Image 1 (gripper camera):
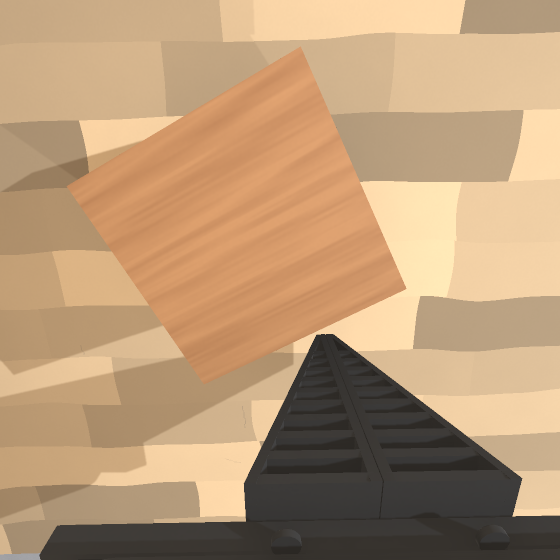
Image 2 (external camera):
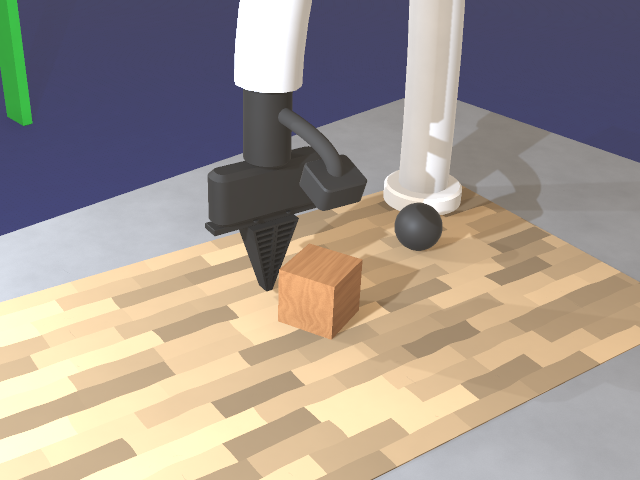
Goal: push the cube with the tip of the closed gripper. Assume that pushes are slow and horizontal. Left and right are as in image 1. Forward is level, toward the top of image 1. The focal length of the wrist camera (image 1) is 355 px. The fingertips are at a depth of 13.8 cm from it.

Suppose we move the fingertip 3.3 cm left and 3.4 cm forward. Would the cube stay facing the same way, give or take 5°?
No

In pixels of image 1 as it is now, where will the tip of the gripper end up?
(235, 266)

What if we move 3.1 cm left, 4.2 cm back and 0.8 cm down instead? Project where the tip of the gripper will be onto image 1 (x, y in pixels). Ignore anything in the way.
(249, 425)

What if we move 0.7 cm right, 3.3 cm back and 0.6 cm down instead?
(336, 410)
